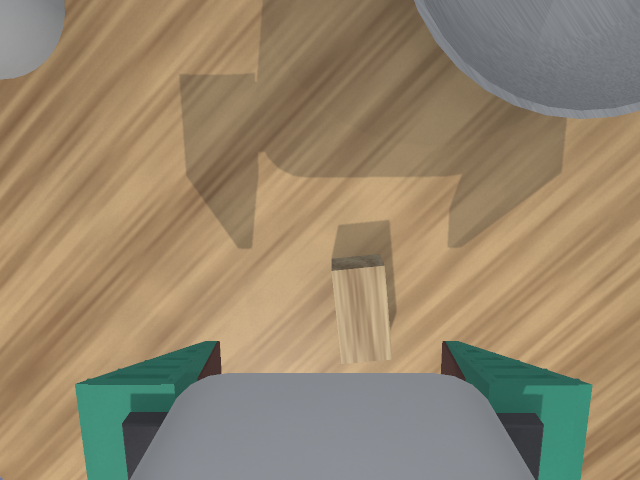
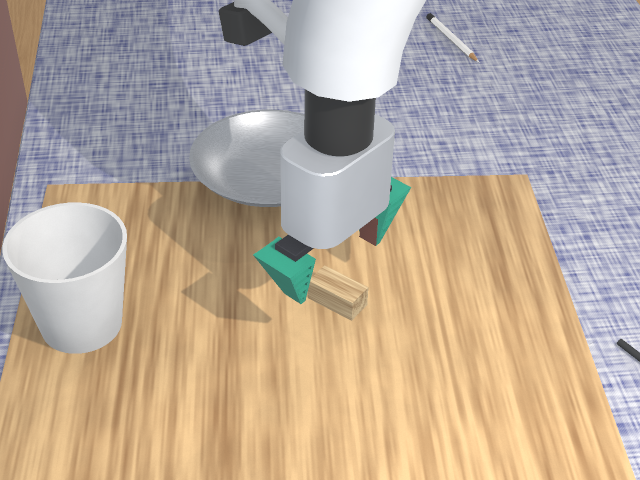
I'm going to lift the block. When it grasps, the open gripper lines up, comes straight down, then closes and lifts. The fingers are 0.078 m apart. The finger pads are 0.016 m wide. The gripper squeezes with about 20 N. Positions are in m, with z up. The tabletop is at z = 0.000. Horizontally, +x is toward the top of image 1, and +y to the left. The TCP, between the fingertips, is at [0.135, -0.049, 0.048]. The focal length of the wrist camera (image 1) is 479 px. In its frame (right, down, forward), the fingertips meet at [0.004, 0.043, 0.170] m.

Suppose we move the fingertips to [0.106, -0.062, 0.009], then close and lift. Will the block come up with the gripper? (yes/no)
no

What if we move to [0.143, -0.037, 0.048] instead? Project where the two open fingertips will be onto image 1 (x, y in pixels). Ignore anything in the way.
[186, 339] and [408, 338]

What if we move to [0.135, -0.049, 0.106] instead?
[168, 473] and [496, 475]
